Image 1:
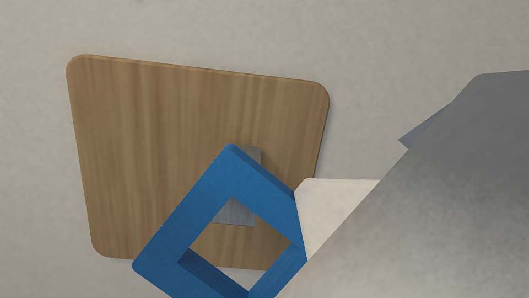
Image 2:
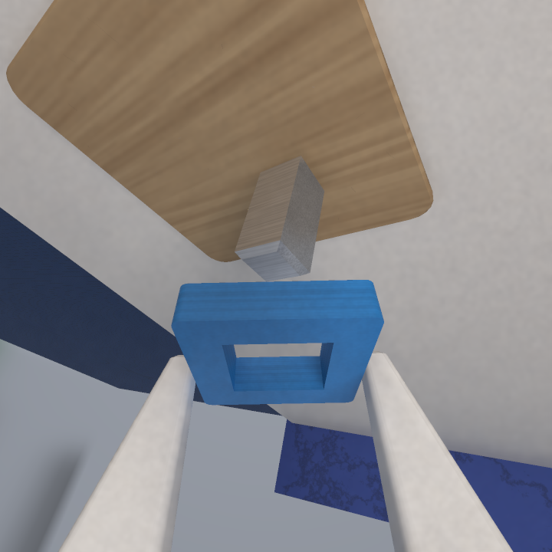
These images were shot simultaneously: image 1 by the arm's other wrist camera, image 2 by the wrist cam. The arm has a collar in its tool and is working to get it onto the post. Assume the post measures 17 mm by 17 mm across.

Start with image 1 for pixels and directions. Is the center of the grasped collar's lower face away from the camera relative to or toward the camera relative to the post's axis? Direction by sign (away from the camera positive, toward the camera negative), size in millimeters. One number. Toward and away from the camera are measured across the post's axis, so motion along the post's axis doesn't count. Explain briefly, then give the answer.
Image 1: leading end at [242, 239], post at [234, 210]
Image 2: leading end at [277, 334], post at [271, 267]
Let g be the gap along the axis, d the offset away from image 1's camera, and s the offset to the right in image 1
s ≈ 3.4 mm
In image 1 it looks 8.4 mm out along the axis: 0.61 g + 0.79 d - 0.02 s = 8.4
In image 2 it looks 16.9 mm out along the axis: 0.85 g + 0.35 d + 0.39 s = 16.9
Solving: g = 20.4 mm, d = -5.0 mm
=> -5.0
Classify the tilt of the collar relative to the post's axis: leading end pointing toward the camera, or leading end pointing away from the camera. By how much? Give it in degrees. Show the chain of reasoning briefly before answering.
If it were straight, the collar would be seen about 42° from end-on
It's seen about 26° from end-on
Its rear end leans 42 - 26 = 16° toward the camera, so its leading end points away from the camera
=> Away, 16°
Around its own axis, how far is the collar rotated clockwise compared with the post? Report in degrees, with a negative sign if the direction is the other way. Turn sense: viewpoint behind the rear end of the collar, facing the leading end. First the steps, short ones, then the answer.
Across its leading end, its midline runs from [184, 196] to [296, 280]
Matched to the post, that would run from [171, 231] to [312, 247]
So it's rolled about 32° clockwise
=> 32
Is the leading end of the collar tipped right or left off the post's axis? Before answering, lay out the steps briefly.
Leading end at [242, 239]
10 mm back along its center line: [239, 256]
If it were straight, that would be at [240, 264]
The difference has a component of 1.5 px left
At about 3.62 px/mm, that's 1.5 / 3.62 = 0.4 mm
Its rear end leans asin(0.4 / 10) = 2° that way, so its leading end points right
=> Right
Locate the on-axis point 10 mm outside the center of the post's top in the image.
[232, 228]
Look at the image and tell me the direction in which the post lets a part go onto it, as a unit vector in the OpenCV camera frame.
[-0.01, -0.45, 0.89]
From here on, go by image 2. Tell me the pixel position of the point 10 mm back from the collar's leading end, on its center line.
[278, 368]
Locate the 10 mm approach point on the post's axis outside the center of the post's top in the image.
[263, 296]
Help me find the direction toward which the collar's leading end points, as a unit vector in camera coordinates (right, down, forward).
[-0.01, -0.74, 0.68]
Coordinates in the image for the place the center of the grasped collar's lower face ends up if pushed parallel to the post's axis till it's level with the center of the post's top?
[290, 271]
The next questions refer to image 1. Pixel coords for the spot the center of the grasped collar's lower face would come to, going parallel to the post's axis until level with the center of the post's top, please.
[245, 200]
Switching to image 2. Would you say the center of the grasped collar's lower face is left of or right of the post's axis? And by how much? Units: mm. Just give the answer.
Right, 6.0 mm
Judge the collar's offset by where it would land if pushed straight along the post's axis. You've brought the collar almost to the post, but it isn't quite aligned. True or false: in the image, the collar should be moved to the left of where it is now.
True
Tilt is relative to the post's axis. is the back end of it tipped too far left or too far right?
right
